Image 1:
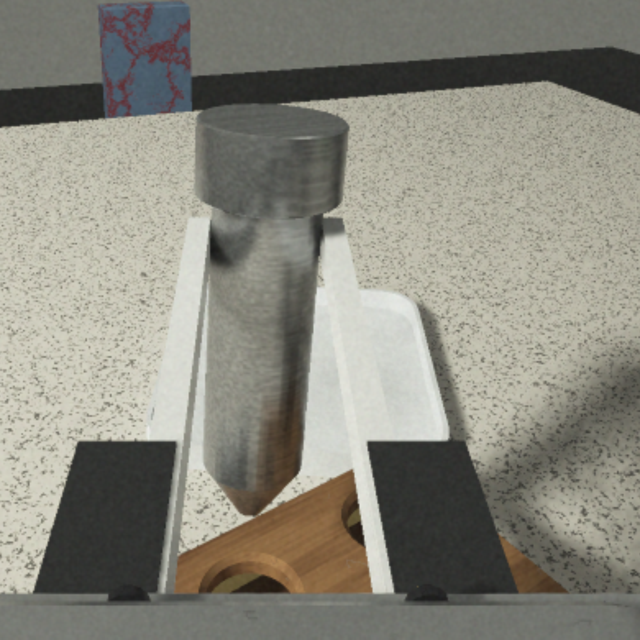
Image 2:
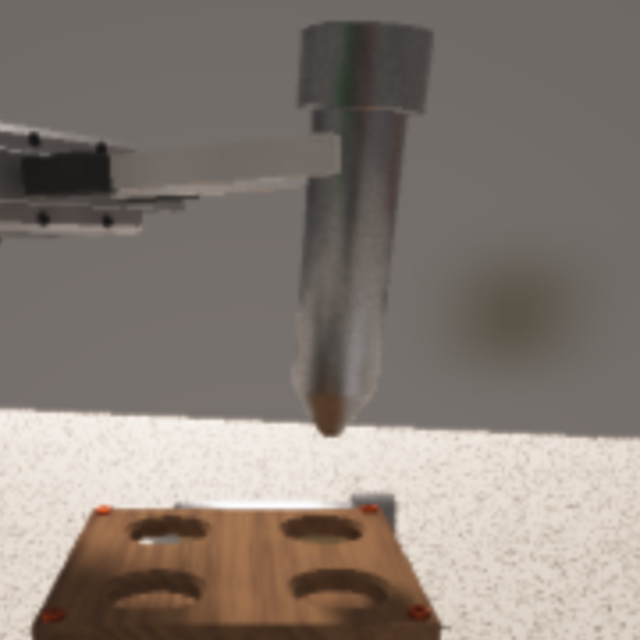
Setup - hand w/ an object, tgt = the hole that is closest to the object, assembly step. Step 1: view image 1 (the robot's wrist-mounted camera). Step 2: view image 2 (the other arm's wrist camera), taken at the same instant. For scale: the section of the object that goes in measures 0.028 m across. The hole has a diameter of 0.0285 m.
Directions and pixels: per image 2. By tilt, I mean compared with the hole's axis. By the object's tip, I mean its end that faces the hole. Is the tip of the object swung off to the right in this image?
No.
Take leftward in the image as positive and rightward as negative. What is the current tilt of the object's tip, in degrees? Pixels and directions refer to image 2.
3°
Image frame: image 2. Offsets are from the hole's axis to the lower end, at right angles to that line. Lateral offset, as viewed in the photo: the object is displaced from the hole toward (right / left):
Right
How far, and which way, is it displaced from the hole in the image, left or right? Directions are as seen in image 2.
1.1 mm right
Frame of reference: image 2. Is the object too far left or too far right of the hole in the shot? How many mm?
Right, 1.1 mm
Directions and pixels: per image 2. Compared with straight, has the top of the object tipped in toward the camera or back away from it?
It has tipped 4 degrees in toward the camera.
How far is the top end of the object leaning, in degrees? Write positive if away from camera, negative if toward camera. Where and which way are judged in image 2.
-4°
